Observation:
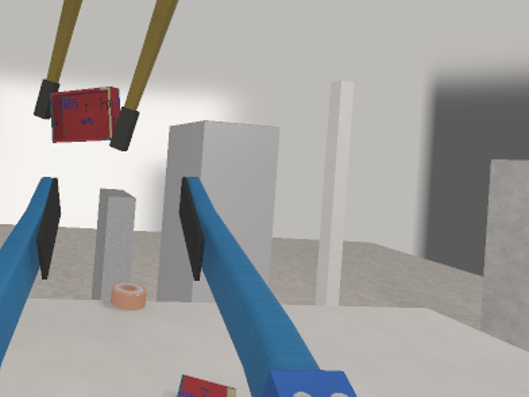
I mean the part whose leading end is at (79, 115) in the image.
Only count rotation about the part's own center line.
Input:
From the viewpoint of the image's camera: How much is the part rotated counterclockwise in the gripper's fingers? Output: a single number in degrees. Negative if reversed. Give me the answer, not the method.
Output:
22

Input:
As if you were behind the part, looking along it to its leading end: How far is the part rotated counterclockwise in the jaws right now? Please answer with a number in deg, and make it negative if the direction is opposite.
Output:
-22

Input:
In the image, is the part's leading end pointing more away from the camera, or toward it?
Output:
Toward

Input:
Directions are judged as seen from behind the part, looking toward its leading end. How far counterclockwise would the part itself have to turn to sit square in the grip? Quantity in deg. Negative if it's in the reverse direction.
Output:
22
